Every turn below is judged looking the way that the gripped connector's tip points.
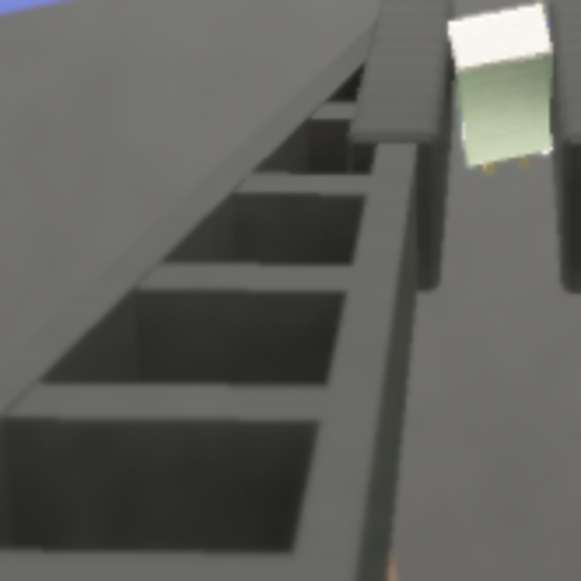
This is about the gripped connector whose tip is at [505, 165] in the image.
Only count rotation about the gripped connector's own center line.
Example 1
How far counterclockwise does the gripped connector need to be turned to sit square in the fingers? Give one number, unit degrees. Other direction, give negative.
-12

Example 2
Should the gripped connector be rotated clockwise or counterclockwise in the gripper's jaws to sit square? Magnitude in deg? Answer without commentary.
12 degrees clockwise

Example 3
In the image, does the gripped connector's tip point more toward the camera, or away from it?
Away
